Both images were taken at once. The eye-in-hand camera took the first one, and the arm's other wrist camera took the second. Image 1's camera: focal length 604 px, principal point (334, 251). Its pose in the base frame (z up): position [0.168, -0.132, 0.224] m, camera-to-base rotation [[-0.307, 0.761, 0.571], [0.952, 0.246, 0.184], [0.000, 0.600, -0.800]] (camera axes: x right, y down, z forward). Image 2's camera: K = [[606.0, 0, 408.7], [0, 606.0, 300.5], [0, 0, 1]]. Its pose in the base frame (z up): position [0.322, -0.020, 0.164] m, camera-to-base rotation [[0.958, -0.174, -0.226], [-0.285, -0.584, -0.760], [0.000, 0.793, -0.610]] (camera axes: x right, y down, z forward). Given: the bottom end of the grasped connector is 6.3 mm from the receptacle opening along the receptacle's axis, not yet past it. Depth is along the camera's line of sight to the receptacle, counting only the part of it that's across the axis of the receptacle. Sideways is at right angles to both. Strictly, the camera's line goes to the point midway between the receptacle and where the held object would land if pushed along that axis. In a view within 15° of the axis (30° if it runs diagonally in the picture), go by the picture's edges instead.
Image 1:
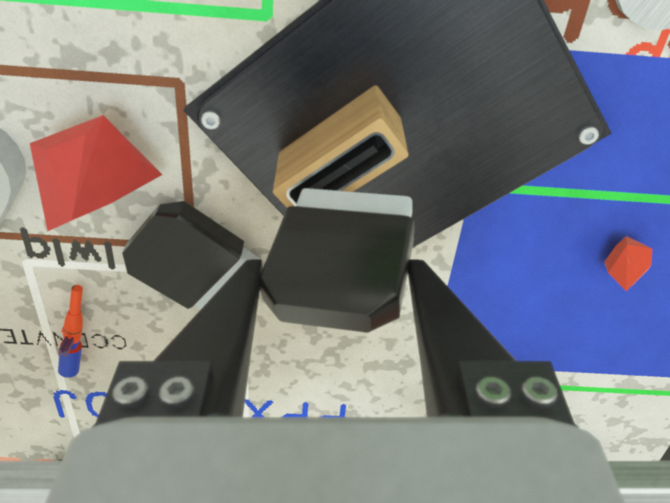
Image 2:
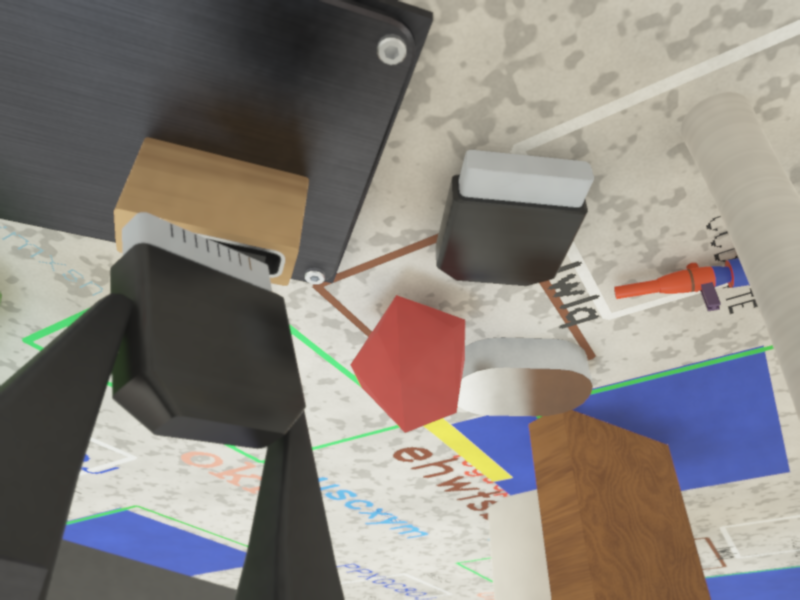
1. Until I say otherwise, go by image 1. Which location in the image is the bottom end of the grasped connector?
(356, 201)
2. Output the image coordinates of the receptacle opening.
(339, 173)
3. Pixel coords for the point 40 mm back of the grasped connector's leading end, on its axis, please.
(324, 312)
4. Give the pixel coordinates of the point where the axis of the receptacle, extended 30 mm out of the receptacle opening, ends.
(339, 233)
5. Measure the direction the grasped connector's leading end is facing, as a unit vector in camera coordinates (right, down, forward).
[0.22, -0.72, 0.66]
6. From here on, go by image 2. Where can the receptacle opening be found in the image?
(207, 250)
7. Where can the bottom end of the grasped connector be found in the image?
(200, 249)
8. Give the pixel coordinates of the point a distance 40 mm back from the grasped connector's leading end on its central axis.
(221, 424)
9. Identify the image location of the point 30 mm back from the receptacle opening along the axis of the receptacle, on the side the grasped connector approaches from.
(176, 364)
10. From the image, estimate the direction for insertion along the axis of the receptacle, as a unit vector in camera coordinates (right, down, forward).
[0.00, -0.79, 0.61]
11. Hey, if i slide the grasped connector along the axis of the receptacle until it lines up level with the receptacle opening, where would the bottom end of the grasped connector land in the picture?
(206, 228)
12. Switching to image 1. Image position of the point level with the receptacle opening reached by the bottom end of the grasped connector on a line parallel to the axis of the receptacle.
(355, 190)
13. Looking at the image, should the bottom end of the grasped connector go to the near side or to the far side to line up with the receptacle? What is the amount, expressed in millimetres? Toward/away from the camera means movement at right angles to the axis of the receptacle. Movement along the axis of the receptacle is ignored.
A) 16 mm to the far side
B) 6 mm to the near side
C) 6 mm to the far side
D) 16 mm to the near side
B
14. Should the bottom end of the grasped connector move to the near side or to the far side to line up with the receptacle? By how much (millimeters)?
Near side, 6 mm
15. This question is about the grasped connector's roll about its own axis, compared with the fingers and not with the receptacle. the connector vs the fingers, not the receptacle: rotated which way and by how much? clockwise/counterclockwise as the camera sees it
counterclockwise, 5°
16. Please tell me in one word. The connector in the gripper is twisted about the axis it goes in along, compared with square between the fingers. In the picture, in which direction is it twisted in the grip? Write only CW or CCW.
CCW
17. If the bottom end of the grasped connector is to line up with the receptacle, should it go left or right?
Left
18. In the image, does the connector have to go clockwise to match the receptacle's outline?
No.
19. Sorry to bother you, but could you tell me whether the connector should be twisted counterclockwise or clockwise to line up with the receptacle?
Counterclockwise
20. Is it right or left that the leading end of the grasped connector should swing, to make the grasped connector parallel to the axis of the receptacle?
Left
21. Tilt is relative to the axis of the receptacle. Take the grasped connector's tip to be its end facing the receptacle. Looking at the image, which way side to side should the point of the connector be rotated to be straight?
Left
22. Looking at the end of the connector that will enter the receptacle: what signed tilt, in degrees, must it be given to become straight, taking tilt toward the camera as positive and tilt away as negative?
-10°
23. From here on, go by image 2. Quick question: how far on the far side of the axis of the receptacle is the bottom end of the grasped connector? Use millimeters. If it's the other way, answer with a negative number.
-7
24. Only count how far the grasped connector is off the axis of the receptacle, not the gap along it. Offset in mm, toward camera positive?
7 mm
